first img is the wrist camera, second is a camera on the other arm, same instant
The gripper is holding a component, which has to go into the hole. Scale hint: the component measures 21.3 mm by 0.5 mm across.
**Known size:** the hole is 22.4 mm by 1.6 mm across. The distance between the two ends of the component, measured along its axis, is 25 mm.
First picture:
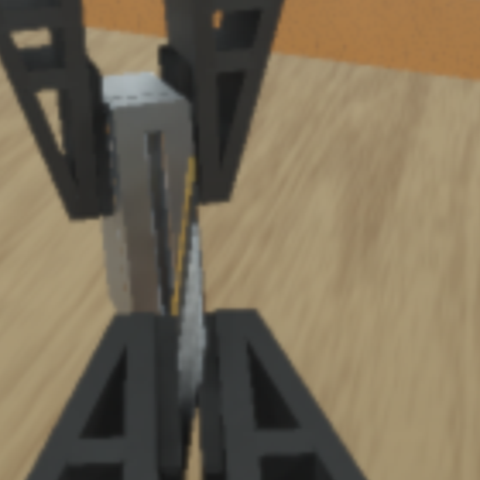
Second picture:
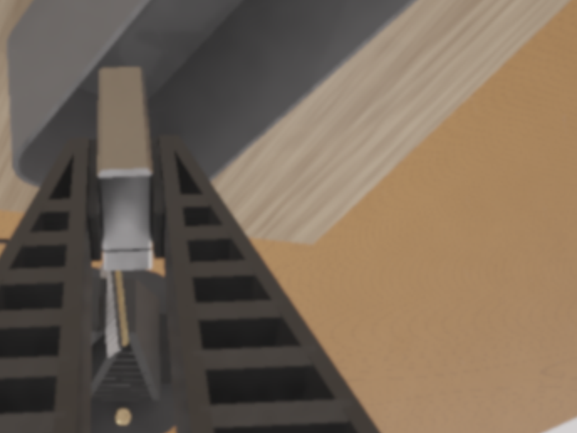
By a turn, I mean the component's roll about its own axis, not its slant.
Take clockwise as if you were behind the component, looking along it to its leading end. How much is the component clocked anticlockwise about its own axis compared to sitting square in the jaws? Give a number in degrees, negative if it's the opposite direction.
-7
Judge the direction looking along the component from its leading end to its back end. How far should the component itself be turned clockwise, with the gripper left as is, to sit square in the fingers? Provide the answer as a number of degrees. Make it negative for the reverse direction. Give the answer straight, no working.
7
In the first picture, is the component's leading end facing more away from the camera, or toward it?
away
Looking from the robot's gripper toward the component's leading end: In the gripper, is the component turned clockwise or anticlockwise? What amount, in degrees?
7° clockwise
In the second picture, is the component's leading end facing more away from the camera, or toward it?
toward
